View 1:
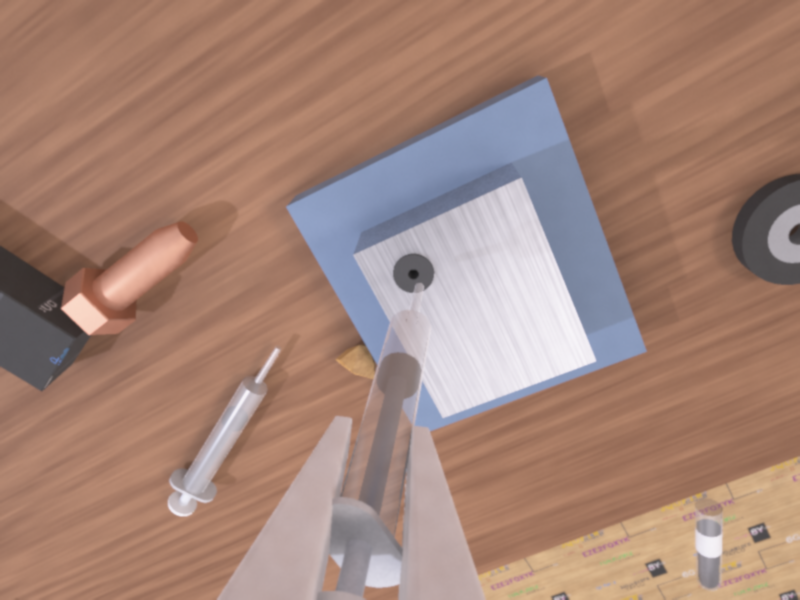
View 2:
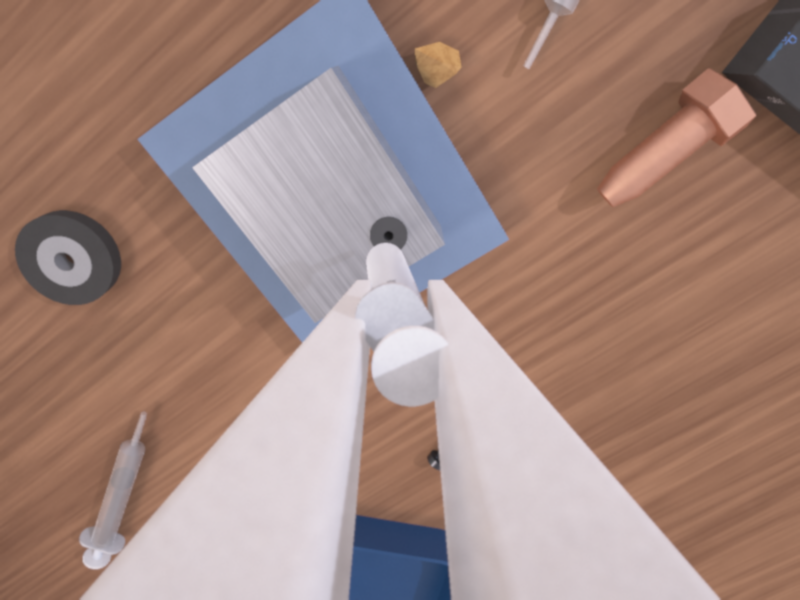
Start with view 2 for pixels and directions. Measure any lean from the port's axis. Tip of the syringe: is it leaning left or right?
Left.

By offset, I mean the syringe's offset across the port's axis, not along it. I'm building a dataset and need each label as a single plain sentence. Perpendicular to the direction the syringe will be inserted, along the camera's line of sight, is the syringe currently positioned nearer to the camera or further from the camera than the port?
It is positioned further from the camera.

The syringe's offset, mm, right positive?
-2.3 mm

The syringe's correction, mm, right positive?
2.3 mm

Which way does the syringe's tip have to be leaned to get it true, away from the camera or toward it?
Toward

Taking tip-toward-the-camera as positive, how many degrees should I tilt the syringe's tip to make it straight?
8.2 degrees
